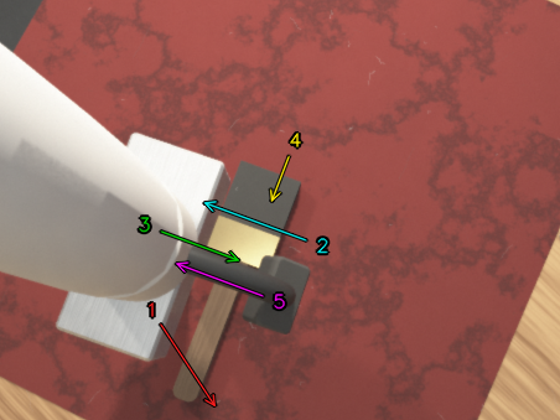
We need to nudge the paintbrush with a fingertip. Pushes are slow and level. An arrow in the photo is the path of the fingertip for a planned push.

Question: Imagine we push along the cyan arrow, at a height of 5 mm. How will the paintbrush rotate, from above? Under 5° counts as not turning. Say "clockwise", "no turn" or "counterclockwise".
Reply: counterclockwise
